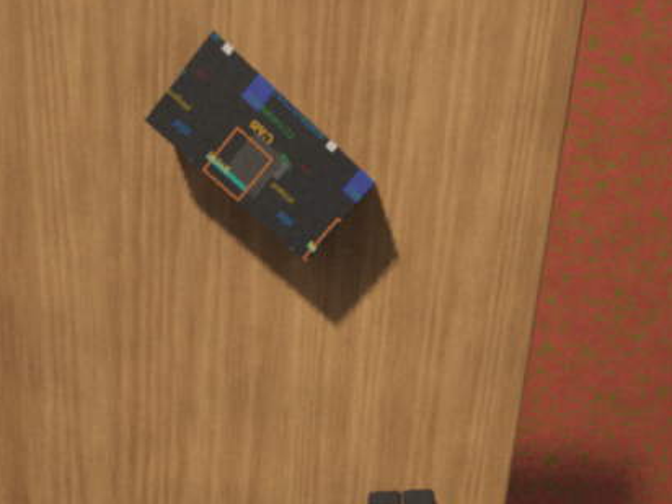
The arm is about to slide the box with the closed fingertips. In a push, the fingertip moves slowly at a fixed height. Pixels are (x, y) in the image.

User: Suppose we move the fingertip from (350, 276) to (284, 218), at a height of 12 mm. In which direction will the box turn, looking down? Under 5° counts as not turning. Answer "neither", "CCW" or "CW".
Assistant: CW
